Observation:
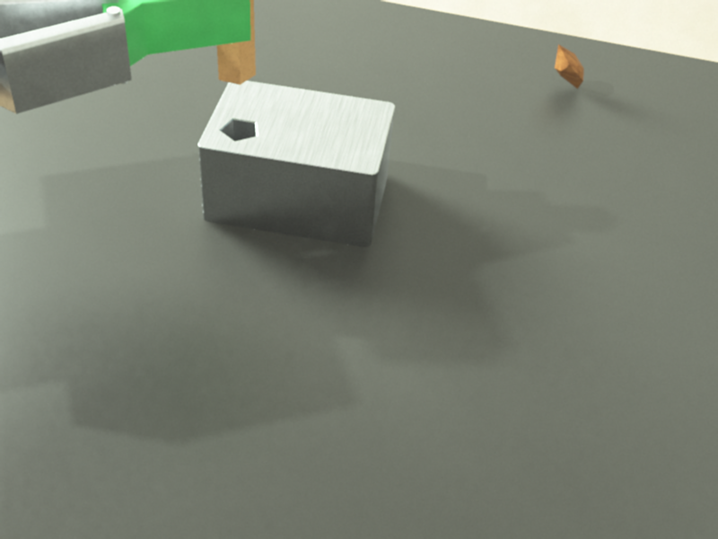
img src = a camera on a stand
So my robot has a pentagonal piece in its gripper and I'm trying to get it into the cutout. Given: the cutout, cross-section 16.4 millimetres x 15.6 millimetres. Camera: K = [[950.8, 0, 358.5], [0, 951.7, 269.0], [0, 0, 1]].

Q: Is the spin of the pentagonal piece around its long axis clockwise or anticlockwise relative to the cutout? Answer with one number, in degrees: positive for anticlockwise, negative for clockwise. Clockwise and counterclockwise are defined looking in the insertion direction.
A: 27
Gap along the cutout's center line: 29.7 mm
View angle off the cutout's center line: 54°
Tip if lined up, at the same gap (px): (238, 71)
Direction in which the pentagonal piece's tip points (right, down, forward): [-0.06, 0.70, 0.71]
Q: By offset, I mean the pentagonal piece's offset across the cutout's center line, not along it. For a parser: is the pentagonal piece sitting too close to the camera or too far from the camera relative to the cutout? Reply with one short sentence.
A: It is too close to the camera.
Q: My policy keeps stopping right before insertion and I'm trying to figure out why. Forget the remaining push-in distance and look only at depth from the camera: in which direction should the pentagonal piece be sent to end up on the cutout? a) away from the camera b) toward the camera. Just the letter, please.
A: a
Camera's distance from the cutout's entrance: 42.5 cm
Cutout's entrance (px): (240, 129)
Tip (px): (236, 75)
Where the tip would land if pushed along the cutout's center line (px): (238, 133)
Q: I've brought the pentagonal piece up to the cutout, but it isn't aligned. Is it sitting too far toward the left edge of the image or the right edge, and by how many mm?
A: The left edge, 1.0 mm
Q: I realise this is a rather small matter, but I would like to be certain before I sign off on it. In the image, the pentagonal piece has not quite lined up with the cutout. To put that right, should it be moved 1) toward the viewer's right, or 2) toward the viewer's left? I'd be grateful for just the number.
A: 1
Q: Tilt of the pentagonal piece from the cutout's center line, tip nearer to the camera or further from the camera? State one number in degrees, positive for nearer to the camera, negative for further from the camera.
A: -1
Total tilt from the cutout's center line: 1°
